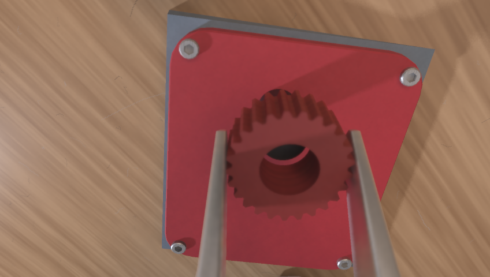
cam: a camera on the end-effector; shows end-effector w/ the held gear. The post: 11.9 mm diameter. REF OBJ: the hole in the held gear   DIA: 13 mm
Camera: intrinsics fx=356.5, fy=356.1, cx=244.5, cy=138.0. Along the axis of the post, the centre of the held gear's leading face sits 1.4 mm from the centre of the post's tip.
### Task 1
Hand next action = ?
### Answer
It's lined up and straight, so push it straight on.
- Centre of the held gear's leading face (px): (284, 142)
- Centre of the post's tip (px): (283, 139)
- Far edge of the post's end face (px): (287, 160)
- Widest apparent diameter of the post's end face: 48 px
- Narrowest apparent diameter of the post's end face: 42 px
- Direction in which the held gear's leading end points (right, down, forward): [0.01, -0.46, 0.89]
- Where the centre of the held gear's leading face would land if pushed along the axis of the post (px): (283, 139)
